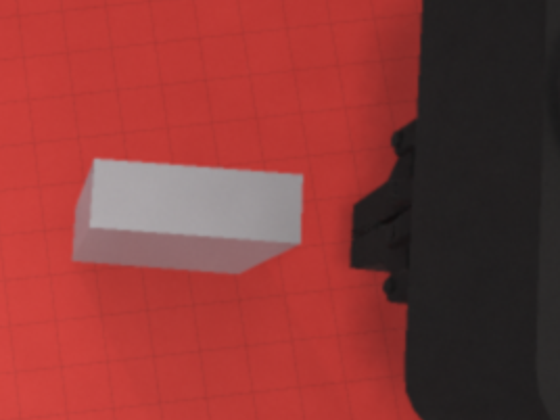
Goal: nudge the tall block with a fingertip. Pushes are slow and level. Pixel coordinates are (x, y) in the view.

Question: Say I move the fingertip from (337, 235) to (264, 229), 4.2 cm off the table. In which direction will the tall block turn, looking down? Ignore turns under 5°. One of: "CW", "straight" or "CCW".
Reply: straight
